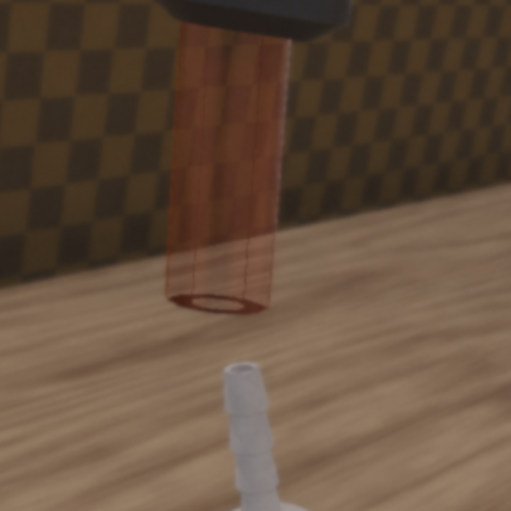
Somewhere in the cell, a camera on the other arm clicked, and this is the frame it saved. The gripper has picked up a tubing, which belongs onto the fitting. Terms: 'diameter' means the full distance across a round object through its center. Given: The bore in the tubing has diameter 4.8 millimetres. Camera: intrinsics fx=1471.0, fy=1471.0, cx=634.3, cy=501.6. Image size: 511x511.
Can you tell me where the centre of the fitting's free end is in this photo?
[241, 368]
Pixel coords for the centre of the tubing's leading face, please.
[217, 304]
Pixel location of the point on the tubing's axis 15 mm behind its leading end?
[228, 143]
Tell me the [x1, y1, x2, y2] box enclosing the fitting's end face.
[223, 362, 258, 374]
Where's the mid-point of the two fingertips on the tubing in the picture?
[229, 17]
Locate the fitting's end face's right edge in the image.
[258, 366]
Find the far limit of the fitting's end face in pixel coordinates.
[240, 362]
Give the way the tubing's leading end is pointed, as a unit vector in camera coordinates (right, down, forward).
[-0.15, 0.95, 0.29]
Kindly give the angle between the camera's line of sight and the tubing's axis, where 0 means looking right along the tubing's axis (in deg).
79°
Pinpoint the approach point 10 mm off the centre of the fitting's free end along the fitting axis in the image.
[228, 270]
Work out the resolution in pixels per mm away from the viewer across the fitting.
3.4
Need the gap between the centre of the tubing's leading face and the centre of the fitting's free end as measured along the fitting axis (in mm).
7.9 mm
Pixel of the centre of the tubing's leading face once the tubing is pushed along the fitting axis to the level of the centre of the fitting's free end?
[228, 382]
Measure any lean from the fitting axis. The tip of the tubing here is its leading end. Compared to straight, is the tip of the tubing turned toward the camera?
Yes
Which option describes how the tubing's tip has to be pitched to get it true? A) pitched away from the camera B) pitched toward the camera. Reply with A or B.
A
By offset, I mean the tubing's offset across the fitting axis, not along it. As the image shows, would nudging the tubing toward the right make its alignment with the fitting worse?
No
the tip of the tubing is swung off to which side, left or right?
left
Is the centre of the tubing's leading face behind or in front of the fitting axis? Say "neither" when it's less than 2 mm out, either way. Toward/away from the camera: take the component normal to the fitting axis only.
in front
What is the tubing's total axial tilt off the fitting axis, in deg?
13°
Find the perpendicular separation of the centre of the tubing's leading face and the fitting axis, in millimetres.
3.8 mm
